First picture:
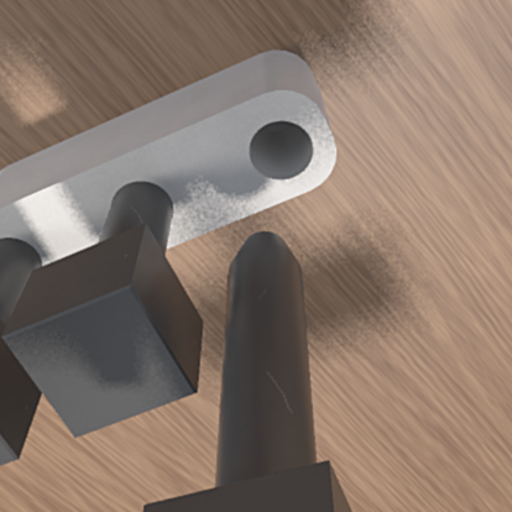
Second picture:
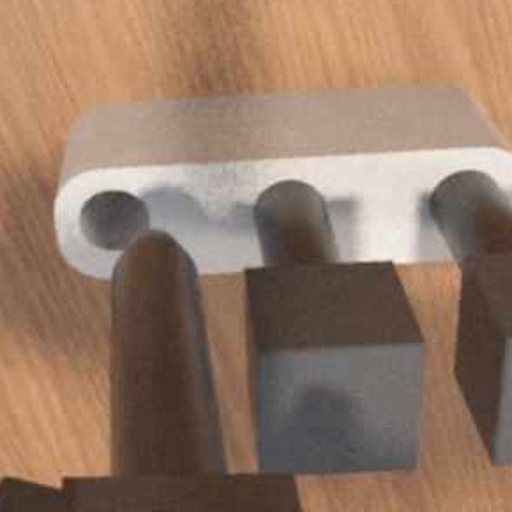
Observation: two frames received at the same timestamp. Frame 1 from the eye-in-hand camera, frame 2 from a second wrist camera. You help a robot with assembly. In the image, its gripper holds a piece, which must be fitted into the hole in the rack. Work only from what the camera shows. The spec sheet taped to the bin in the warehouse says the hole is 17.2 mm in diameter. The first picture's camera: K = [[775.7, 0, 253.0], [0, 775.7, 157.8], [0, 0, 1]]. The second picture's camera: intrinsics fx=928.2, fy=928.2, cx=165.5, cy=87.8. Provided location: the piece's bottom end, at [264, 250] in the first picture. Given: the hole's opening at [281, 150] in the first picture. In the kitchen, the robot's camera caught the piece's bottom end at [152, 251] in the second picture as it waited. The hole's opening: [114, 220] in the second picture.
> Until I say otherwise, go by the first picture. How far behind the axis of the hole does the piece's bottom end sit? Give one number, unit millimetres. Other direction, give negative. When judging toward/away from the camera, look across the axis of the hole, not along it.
+13

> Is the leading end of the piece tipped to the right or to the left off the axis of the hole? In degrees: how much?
1° right

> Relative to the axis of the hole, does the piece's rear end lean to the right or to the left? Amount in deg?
1° left

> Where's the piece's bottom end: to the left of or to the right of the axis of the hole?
Left

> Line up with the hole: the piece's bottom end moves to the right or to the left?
Right

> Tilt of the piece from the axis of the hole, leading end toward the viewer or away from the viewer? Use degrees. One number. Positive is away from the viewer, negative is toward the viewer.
-4

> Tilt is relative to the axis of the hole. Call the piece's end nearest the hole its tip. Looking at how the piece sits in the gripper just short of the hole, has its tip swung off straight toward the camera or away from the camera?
Its tip has swung 4° toward the camera.
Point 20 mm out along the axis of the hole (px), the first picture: [284, 183]
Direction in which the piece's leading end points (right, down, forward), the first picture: [0.01, -0.47, 0.88]
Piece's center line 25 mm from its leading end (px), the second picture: [158, 323]
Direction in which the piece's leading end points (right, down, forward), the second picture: [-0.05, -0.35, 0.94]
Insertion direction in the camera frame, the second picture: [-0.01, -0.41, 0.91]
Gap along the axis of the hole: 29 mm
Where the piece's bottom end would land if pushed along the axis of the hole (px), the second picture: [153, 181]
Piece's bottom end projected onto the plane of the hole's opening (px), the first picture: [262, 195]

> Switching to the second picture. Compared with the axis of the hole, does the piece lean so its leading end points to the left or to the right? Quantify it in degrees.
2° left

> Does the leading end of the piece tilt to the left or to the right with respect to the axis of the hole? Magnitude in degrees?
2° left
